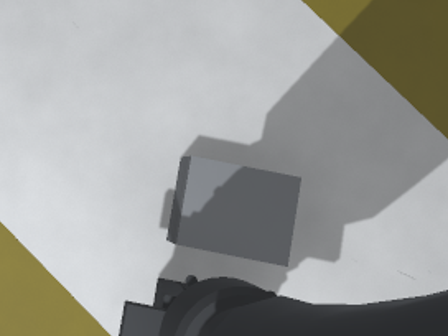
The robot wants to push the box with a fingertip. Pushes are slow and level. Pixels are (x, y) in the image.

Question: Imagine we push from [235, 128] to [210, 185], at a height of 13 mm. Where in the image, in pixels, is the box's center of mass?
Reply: [232, 209]

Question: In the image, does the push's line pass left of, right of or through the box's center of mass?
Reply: Left of it

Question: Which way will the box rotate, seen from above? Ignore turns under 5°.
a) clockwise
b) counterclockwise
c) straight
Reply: b
